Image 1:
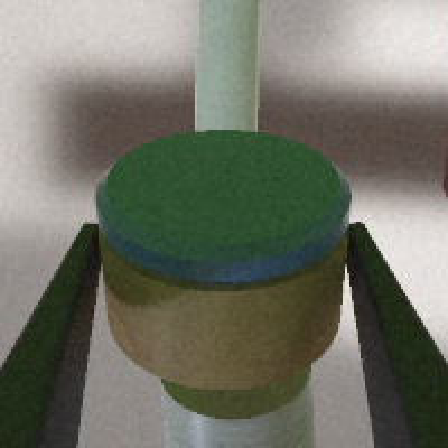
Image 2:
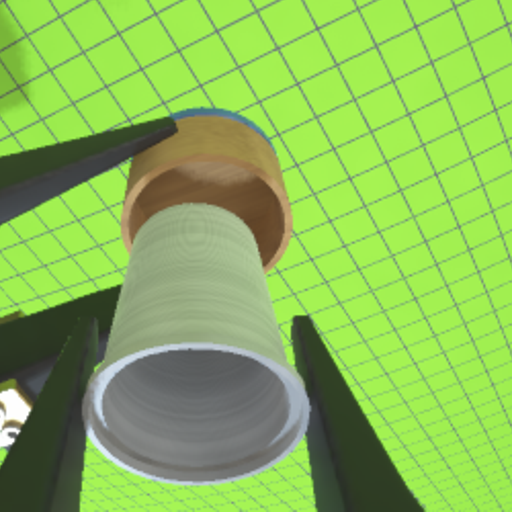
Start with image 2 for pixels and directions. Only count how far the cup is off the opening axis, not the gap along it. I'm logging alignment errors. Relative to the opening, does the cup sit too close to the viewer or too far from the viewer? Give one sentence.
It sits too close to the viewer.
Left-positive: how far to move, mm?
-3 mm
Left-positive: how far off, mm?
3 mm
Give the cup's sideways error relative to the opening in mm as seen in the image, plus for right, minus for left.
-3 mm
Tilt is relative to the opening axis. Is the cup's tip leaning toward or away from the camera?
It's leaning away from the camera.
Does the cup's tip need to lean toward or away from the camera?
It needs to lean toward the camera.
